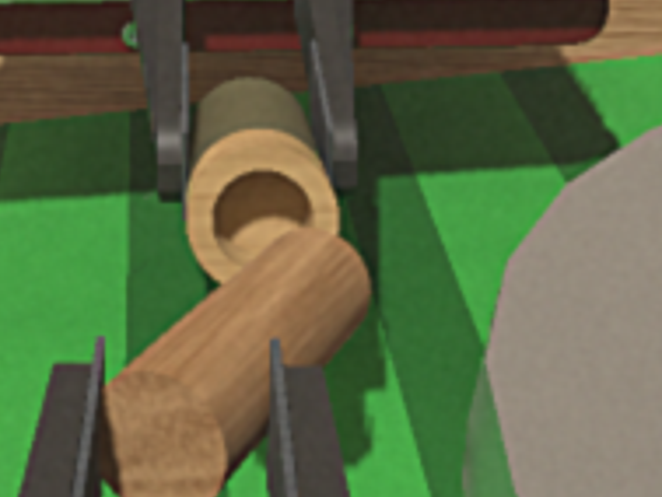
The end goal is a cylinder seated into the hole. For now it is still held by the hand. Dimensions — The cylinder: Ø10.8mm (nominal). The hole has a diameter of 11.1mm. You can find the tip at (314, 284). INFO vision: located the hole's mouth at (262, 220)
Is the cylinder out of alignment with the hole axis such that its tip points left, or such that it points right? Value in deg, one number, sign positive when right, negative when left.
24.0

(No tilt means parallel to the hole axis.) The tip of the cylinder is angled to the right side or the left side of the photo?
It is angled to the right side.

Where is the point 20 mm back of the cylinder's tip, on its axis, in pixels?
(229, 370)

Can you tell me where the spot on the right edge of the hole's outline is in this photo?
(313, 210)

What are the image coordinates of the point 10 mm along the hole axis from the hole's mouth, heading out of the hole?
(267, 247)

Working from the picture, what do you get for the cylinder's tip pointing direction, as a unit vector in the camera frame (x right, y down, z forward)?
[0.39, -0.10, 0.92]

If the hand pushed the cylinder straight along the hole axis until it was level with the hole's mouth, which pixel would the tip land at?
(297, 216)
